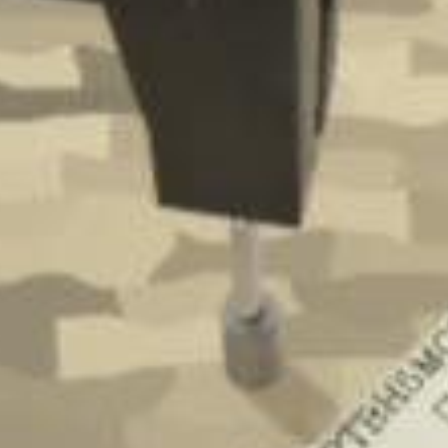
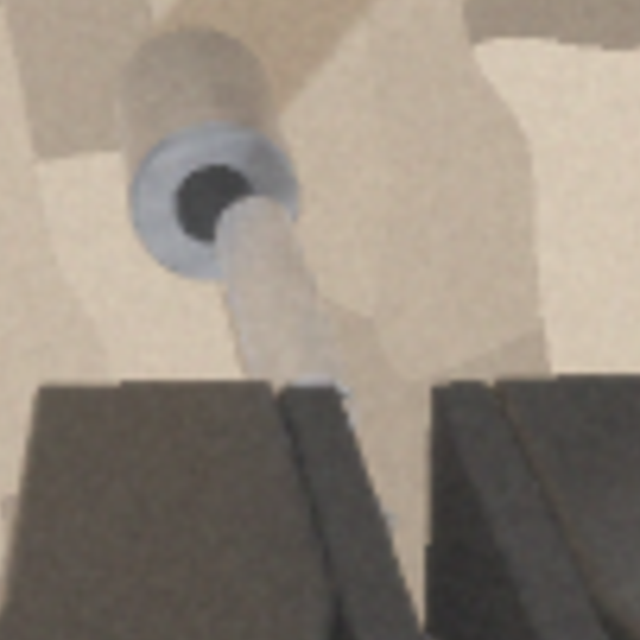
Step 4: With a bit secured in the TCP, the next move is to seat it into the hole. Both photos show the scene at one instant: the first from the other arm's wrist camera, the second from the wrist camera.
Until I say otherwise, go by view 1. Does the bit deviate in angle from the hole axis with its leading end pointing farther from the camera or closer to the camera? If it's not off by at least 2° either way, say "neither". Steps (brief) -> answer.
Leading end at (245, 308)
20 mm back along its center line: (245, 231)
If it were straight, that would be at (240, 228)
The difference has a component of 2.9 px closer to the camera
At about 5.32 px/mm, that's 2.9 / 5.32 = 0.5 mm
Its tail end leans asin(0.5 / 20) = 1° that way, so its leading end points farther from the camera
=> neither
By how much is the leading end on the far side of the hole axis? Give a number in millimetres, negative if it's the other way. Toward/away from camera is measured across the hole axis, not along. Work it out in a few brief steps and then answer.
View 1: leading end at (245, 308), hole at (250, 311)
View 2: leading end at (254, 233), hole at (215, 205)
Let g be the gap along the axis, d the offset away from view 1's camera, and s the offset to the right in view 1
s ≈ -0.7 mm
In view 1 it looks 0.5 mm out along the axis: 0.59 g + 0.81 d = 0.5
In view 2 it looks 1.8 mm across the axis (right is positive): -1.0 d - 0.03 s = 1.8
Solving: g = 3.3 mm, d = -1.8 mm
=> -1.8
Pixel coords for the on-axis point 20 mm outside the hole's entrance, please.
(245, 233)
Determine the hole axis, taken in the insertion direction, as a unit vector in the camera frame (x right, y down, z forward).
[-0.01, 0.59, 0.81]
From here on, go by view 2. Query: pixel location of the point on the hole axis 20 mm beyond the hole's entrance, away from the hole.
(251, 370)
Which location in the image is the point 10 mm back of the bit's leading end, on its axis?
(277, 306)
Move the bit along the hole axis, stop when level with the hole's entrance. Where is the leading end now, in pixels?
(248, 208)
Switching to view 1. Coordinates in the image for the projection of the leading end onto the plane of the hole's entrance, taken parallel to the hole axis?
(246, 320)
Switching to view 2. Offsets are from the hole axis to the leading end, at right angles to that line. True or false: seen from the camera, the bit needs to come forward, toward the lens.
True
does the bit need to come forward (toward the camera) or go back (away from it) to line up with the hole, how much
forward, 0.7 mm
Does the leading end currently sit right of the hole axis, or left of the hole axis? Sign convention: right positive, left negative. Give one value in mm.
1.8
